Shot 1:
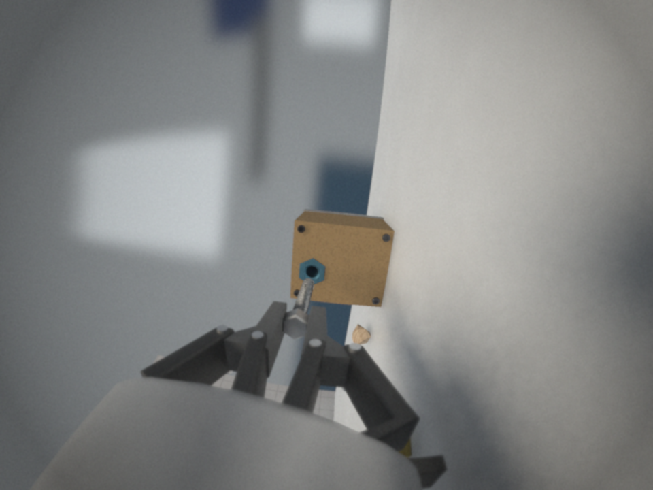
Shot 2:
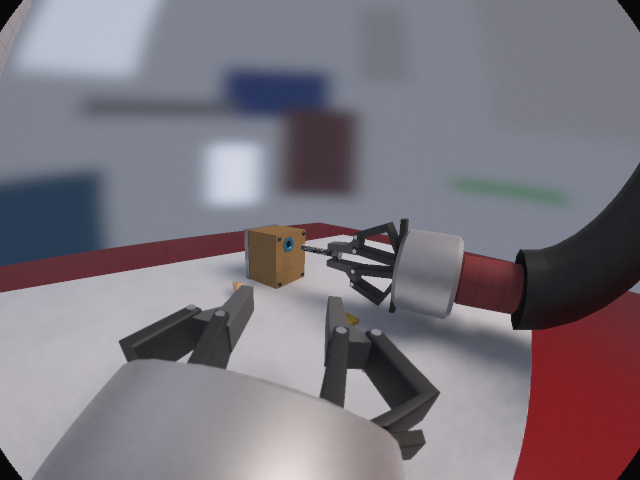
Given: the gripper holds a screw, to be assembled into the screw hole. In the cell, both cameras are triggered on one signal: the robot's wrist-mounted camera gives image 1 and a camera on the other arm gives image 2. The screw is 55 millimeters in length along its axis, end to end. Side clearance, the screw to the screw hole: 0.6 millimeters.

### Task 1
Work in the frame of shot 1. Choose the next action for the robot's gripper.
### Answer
It's lined up and straight, so push it straight in.
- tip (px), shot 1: (308, 283)
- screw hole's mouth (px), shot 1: (311, 272)
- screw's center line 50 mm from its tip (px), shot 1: (296, 323)
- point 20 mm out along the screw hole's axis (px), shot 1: (308, 283)
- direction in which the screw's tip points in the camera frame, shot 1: [0.04, -0.26, 0.96]
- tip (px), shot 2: (302, 247)
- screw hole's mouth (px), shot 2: (289, 244)
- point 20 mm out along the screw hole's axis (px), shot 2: (301, 247)
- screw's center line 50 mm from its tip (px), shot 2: (336, 254)
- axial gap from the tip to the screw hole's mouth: 22 mm
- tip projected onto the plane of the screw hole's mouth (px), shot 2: (289, 244)
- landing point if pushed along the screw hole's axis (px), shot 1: (311, 272)
